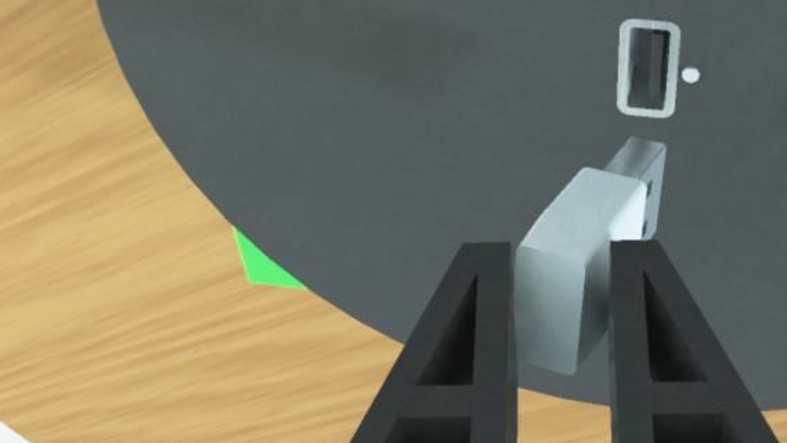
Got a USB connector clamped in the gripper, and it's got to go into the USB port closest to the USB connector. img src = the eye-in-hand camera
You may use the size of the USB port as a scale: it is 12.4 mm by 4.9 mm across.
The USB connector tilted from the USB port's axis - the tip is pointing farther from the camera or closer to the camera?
farther

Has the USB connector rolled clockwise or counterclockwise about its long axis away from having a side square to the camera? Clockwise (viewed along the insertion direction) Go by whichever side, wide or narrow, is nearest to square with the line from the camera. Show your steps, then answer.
Across its tip, its midline runs from [626, 179] to [661, 188]
Square to the camera, that would run from [628, 172] to [658, 195]
So it's rolled about 27° counterclockwise
Answer: counterclockwise

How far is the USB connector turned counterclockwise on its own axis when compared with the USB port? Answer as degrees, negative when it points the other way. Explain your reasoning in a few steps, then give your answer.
Across its tip, its midline runs from [626, 179] to [661, 188]
Matched to the USB port, that would run from [626, 179] to [661, 188]
So it's rolled about 0°
Answer: 0

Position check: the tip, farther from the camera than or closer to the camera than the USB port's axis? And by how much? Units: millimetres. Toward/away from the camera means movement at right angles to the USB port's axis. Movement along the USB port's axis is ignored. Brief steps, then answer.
Tip at [643, 184], USB port at [647, 69]
Gap along the axis ≈ 12.0 mm
Pushed straight in, it lands at [653, 120]
Its miss has a component of 48.8 px farther from the camera
Scale that way ≈ 6.25 px/mm
Offset = 48.8 / 6.25 = 7.8 mm
Answer: farther, 7.8 mm

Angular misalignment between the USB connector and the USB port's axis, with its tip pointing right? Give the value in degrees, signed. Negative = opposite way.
15

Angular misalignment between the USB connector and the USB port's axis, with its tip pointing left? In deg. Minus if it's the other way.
-15
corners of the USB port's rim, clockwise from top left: [629, 26], [670, 30], [664, 110], [626, 107]
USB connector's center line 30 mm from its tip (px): [547, 310]
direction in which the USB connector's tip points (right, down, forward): [0.38, -0.44, 0.81]
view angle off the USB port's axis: 38°
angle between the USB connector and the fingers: 35°
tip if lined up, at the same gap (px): [637, 133]
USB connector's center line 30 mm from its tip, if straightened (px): [612, 384]
